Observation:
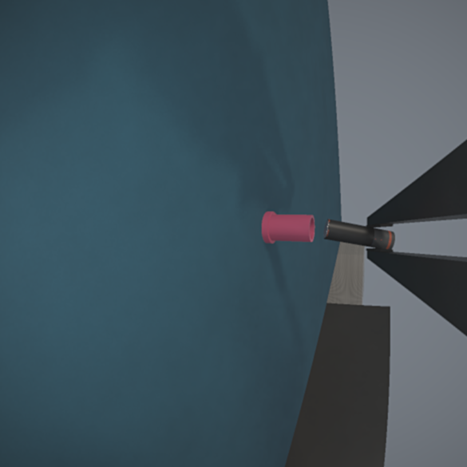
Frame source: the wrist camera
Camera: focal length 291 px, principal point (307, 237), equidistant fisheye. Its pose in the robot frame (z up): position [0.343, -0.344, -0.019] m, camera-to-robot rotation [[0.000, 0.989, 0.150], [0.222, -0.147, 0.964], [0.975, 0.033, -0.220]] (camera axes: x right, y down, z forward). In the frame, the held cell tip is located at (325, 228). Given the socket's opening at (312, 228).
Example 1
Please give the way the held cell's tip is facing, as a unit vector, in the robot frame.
[-0.19, -0.31, -0.93]
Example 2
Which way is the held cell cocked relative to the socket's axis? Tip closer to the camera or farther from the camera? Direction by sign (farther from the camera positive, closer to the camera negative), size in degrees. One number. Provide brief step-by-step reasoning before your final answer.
If it were straight, the held cell would be seen about 81° from end-on
It's seen about 100° from end-on
Its tail end leans 100 - 81 = 19° farther from the camera, so its tip points closer to the camera
=> -19
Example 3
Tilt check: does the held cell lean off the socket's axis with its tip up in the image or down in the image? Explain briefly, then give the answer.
Tip at (325, 228)
50 mm back along its center line: (391, 241)
If it were straight, that would be at (398, 231)
The difference has a component of 10.5 px down in the image
At about 1.42 px/mm, that's 10.5 / 1.42 = 7.4 mm
Its tail end leans asin(7.4 / 50) = 9° that way, so its tip points up in the image
=> Up
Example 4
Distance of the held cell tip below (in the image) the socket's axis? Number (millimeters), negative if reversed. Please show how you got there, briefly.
Tip at (325, 228), socket at (312, 228)
Gap along the axis ≈ 9.3 mm
Pushed straight in, it lands at (312, 228)
Its miss has a component of 0.0 px down in the image
Scale that way ≈ 1.43 px/mm
Offset = 0.0 / 1.43 = 0.0 mm
=> 0.0
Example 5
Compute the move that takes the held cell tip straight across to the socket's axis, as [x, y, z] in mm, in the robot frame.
[-0.2, -1.9, 0.0]
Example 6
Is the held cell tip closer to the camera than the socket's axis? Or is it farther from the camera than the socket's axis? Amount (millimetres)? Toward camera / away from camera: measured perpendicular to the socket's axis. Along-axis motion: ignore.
Unclear from this view: probably between 2.0 mm closer and 12.0 mm farther. I'd look again from closer, or from another side.
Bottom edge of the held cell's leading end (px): (323, 239)
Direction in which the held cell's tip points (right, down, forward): [-0.98, -0.17, -0.12]
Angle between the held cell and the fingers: 84 deg
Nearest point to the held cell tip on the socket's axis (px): (325, 228)
